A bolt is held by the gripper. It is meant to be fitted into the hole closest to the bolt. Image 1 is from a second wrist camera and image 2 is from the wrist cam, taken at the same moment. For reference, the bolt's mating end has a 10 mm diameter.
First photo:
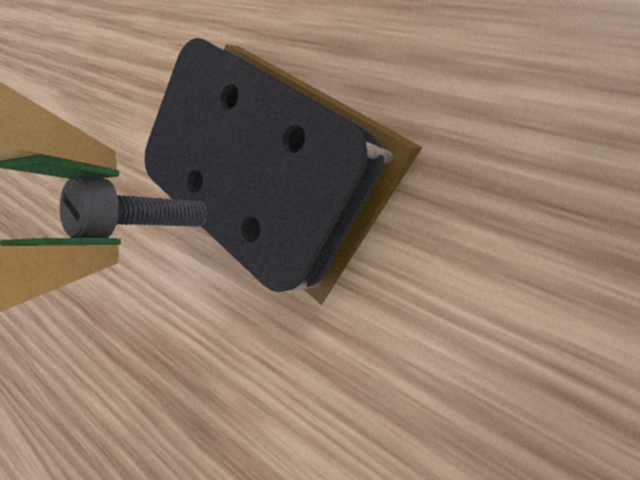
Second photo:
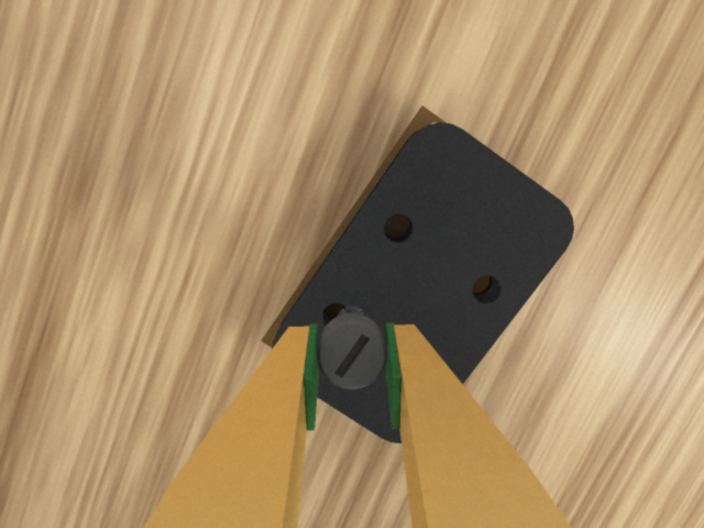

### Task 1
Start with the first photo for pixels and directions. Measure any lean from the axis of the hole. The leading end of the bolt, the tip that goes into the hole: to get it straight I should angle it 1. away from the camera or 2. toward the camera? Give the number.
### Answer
1
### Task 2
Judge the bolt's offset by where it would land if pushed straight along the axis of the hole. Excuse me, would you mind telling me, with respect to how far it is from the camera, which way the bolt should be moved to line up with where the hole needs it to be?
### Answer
Nearer the camera
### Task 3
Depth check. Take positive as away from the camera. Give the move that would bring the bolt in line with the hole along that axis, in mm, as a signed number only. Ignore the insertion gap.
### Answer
-6.0
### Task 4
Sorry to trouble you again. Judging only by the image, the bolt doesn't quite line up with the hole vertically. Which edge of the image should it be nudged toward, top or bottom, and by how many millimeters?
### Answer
Bottom, 5.6 mm
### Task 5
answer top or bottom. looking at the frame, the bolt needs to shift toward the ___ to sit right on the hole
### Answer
bottom
